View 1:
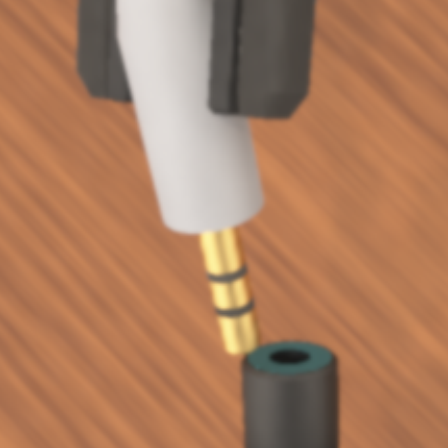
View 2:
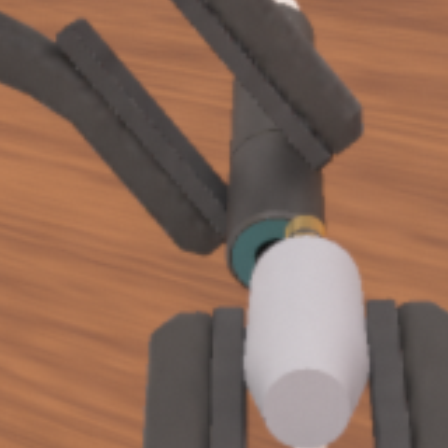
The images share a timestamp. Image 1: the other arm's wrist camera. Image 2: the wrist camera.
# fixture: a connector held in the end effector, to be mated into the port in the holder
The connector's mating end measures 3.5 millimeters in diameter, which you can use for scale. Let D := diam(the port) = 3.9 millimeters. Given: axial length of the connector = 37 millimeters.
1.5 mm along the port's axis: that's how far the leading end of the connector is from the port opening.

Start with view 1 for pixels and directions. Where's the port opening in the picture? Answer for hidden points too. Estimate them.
[289, 357]
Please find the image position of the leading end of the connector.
[243, 347]
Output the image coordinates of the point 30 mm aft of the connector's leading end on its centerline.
[171, 20]
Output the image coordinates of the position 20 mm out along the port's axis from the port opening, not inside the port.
[284, 139]
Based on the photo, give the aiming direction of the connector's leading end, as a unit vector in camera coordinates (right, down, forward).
[0.16, 0.82, 0.56]
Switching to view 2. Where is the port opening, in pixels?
[276, 257]
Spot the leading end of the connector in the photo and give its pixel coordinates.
[305, 232]
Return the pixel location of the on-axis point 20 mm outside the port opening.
[277, 397]
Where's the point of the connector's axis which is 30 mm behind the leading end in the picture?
[306, 368]
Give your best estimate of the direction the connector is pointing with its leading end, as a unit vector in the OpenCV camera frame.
[-0.03, -0.27, 0.96]
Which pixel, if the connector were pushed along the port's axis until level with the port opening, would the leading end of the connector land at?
[305, 224]
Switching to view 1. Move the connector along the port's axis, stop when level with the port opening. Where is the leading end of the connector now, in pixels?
[244, 361]
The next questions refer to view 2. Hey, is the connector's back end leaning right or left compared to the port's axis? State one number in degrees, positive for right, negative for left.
-0.8
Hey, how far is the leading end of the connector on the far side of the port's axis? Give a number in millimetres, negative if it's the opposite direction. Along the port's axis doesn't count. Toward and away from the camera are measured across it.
-3.3
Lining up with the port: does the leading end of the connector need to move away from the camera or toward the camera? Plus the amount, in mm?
away, 3.3 mm
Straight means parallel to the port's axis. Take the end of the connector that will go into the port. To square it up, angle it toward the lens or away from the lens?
Toward the lens
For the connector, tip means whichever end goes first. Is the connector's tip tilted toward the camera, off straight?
No.
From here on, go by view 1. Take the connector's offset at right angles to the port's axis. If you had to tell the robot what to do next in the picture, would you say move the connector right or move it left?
I'd say move it right.
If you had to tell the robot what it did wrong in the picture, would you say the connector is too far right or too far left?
I'd say it's too far left.
